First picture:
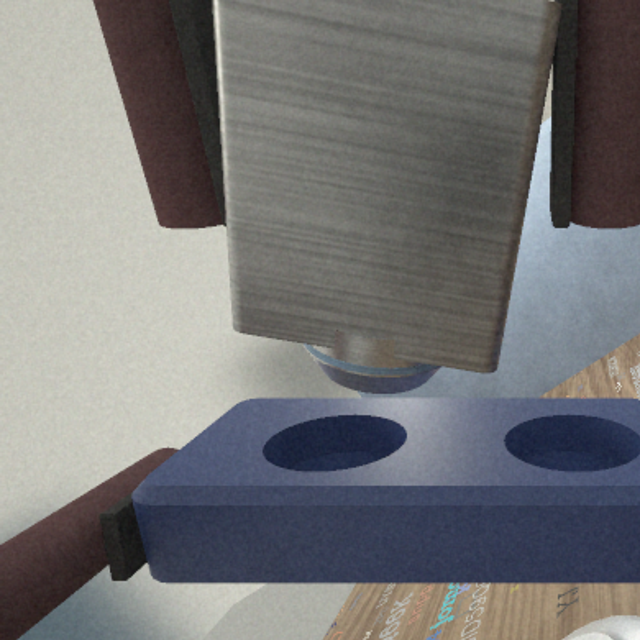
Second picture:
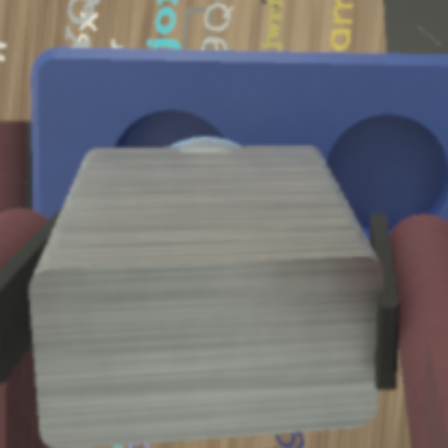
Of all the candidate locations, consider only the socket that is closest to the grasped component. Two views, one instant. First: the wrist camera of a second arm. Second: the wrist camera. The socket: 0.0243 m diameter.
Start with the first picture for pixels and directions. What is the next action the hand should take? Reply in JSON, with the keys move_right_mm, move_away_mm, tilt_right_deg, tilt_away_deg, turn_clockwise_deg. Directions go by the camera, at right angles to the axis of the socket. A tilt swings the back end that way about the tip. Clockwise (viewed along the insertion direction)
{"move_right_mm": -7.9, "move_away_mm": 4.4, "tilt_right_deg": -7, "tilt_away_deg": 13, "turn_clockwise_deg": 0}
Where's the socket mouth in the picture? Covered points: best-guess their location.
[337, 440]
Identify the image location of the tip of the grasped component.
[378, 366]
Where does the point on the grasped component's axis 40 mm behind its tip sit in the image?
[395, 103]
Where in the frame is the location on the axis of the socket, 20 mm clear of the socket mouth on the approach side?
[324, 329]
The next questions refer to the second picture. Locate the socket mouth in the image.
[172, 172]
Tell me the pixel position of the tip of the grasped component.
[205, 195]
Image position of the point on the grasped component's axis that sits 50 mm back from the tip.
[212, 334]
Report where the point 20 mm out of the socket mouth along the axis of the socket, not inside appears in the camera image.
[147, 188]
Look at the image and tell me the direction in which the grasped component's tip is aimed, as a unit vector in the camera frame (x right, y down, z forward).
[-0.17, -0.27, 0.95]
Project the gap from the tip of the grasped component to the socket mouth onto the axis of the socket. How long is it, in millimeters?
14 mm
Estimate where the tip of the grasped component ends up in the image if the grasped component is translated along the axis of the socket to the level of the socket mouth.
[217, 183]
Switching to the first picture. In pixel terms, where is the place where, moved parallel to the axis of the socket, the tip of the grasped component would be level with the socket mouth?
[384, 444]
